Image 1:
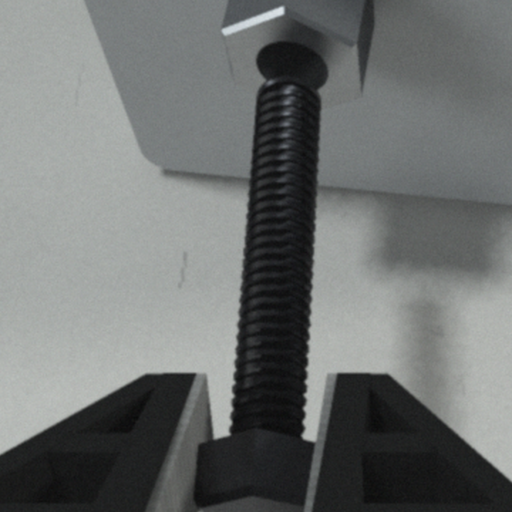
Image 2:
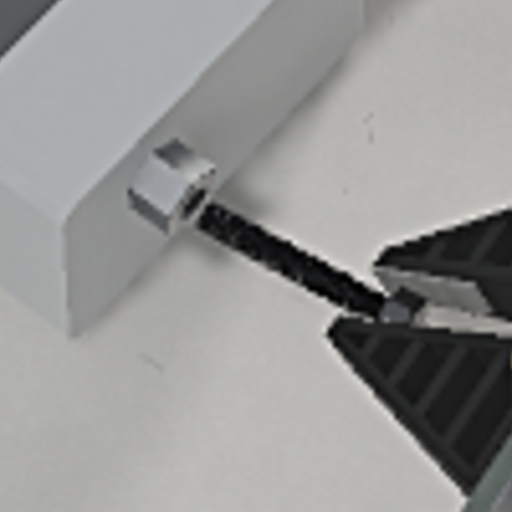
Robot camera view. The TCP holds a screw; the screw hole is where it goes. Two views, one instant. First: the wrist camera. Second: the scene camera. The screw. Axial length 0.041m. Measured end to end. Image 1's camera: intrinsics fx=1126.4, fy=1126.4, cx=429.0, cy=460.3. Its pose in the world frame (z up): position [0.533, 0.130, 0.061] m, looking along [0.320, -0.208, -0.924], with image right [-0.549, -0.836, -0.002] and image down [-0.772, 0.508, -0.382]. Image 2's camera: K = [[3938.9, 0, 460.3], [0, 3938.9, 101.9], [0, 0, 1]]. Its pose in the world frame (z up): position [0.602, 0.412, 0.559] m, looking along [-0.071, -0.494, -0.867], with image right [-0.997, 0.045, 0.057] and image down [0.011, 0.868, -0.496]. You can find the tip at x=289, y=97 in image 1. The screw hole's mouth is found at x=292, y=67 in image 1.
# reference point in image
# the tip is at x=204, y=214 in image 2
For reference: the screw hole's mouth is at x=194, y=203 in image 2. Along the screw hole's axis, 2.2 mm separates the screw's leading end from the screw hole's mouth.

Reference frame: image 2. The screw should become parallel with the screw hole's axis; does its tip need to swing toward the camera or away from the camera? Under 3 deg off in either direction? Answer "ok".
ok
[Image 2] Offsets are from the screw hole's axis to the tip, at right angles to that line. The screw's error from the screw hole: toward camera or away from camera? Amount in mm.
Away from camera, 1.2 mm.
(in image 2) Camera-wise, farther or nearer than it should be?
Farther
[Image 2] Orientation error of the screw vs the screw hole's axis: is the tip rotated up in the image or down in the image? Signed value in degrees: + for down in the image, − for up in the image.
7
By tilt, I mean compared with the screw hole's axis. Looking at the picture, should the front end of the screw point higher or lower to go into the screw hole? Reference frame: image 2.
higher
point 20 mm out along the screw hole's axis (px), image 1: x=251, y=257
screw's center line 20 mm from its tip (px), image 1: x=276, y=285
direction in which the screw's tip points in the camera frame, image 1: [0.00, -0.91, 0.41]
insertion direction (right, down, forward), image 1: [0.12, -0.92, 0.38]
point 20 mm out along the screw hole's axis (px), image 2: x=287, y=271
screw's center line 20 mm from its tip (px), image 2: x=306, y=270
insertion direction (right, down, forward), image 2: [-0.79, -0.55, 0.27]
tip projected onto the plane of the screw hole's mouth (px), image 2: x=193, y=207
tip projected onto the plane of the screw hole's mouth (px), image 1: x=293, y=78
